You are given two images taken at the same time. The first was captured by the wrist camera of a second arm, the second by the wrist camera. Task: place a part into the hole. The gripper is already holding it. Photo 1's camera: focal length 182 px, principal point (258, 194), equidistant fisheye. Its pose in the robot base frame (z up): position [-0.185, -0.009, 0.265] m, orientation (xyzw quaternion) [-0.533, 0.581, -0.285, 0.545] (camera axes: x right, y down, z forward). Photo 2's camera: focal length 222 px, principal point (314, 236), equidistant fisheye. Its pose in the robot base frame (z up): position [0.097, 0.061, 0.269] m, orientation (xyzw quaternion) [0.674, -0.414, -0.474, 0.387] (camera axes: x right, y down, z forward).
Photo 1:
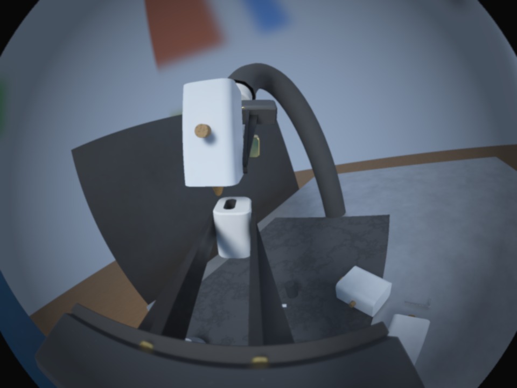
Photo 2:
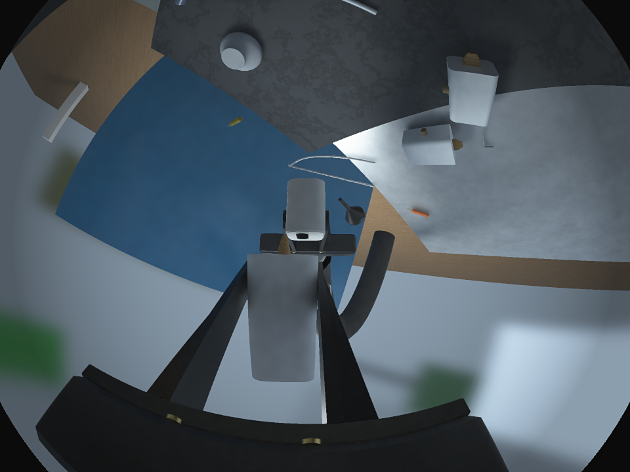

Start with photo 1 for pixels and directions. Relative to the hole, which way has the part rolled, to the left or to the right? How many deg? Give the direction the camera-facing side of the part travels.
Left, 4 degrees
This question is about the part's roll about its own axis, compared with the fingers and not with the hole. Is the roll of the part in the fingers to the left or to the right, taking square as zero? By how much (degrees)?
Left, 4 degrees
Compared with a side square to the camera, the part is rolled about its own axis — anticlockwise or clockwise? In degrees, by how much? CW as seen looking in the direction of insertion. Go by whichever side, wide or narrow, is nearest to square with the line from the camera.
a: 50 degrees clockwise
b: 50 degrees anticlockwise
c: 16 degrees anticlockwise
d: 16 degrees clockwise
d
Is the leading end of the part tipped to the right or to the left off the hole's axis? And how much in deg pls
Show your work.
Leading end at (219, 193)
50 mm back along its center line: (215, 134)
If it were straight, that would be at (215, 134)
The difference has a component of 0.0 px to the right
At about 1.25 px/mm, that's 0.0 / 1.25 = 0.0 mm
Its back end leans asin(0.0 / 50) = 0° that way
=> 0 degrees
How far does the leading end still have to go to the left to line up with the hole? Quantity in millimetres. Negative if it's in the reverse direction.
-8.3
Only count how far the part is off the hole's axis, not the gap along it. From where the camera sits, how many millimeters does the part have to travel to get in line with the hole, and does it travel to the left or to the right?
8.3 mm, to the right
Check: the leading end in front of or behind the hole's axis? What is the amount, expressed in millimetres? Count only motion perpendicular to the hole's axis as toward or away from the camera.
Behind, 16.9 mm
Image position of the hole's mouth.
(230, 203)
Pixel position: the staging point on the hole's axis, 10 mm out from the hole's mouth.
(229, 191)
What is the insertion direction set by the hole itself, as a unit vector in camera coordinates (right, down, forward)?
[0.01, 0.95, 0.31]
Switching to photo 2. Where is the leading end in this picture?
(285, 237)
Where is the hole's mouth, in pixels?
(302, 236)
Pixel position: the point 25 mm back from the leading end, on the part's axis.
(284, 274)
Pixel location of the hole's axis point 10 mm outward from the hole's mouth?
(302, 250)
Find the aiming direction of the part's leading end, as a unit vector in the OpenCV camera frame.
[0.00, -0.98, 0.19]
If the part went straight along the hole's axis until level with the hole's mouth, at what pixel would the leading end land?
(285, 232)
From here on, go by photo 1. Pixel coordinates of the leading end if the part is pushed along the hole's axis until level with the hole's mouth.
(219, 197)
